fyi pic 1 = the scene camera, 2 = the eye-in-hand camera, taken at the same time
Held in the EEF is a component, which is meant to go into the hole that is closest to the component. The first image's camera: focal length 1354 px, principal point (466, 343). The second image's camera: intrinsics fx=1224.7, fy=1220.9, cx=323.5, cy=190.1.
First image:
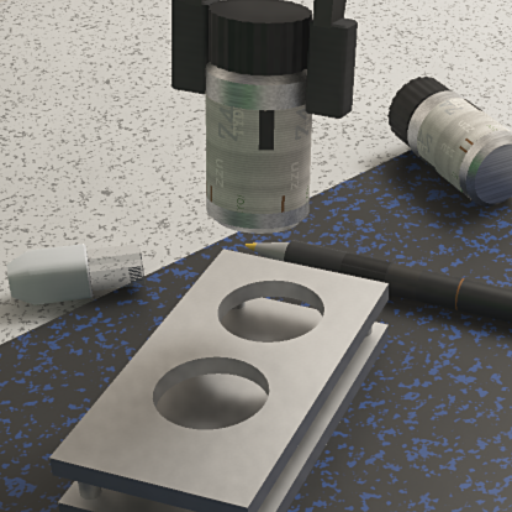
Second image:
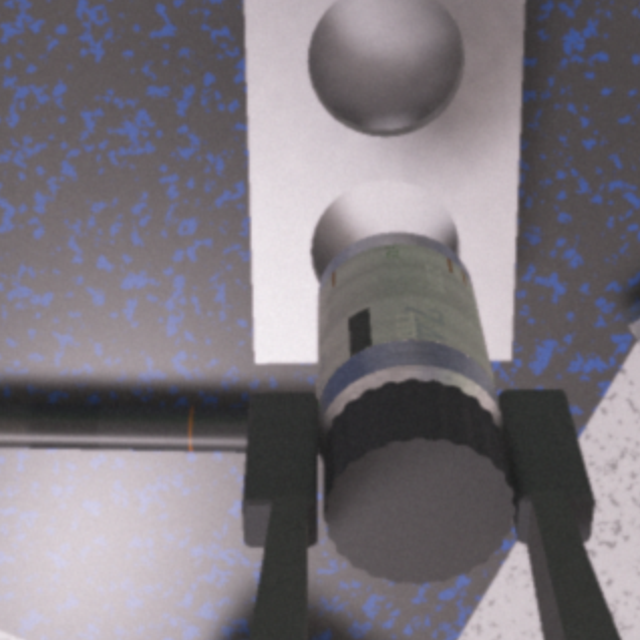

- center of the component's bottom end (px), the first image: (257, 216)
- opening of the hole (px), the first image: (271, 310)
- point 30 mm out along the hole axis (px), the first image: (265, 213)
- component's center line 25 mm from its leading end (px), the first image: (259, 119)
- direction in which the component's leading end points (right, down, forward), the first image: [-0.08, 0.89, 0.46]
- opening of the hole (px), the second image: (385, 252)
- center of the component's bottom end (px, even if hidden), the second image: (394, 293)
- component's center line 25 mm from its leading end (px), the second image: (405, 386)
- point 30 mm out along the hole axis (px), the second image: (393, 315)
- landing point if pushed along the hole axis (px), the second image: (385, 228)
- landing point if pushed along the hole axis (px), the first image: (264, 320)

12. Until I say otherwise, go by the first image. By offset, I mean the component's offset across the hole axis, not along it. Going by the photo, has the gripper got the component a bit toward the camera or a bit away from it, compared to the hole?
A bit toward the camera, 4.2 mm.

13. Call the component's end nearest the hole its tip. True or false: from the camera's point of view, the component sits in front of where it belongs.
True

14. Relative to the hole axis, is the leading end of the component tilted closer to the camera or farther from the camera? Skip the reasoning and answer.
closer

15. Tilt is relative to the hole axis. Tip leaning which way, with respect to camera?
Toward the camera.

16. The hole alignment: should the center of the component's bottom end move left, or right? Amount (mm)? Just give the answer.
2.0 mm right

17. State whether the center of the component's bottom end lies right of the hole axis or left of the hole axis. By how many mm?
2.0 mm left

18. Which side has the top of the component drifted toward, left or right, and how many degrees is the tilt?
Right, 4°

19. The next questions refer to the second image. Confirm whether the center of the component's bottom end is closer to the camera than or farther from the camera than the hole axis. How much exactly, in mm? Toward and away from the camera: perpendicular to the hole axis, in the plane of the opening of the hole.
4.6 mm closer

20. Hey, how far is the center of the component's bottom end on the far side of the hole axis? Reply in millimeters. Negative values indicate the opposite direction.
-4.6
